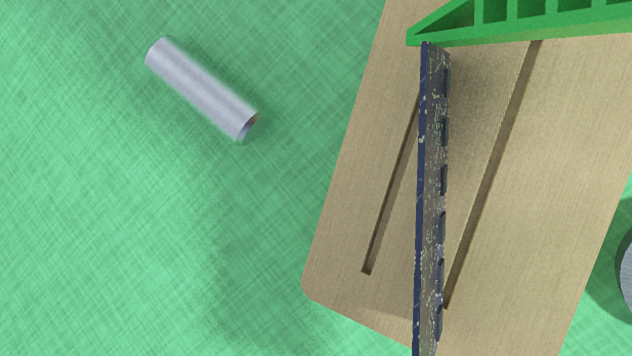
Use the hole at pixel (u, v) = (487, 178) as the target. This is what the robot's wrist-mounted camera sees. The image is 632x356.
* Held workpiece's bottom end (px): [443, 193]
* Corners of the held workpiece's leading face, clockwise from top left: [445, 60], [450, 60], [442, 324], [436, 323]
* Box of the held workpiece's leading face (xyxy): [436, 60, 450, 324]
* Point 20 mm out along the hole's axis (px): [483, 188]
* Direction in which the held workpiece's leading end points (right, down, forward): [0.47, -0.03, 0.88]
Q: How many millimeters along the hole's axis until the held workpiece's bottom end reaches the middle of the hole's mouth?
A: Hard to tell from nearly end-on: about 0 to 7 mm. A look from the side would help.
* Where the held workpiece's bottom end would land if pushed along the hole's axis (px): [444, 192]
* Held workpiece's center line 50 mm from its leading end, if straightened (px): [417, 225]
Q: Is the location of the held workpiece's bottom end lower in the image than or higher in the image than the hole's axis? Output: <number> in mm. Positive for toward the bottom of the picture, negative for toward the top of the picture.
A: 5.3
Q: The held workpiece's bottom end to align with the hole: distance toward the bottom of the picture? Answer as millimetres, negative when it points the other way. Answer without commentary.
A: -5.3
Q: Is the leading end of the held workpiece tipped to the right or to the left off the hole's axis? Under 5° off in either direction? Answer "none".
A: none
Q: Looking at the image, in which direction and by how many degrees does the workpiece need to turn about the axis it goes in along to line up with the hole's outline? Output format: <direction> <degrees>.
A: clockwise 16
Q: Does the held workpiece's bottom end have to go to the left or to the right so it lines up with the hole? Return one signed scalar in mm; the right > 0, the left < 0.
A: 12.3
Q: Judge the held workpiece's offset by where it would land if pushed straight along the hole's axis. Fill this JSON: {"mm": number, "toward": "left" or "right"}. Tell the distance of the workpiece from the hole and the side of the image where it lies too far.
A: {"mm": 12.3, "toward": "left"}
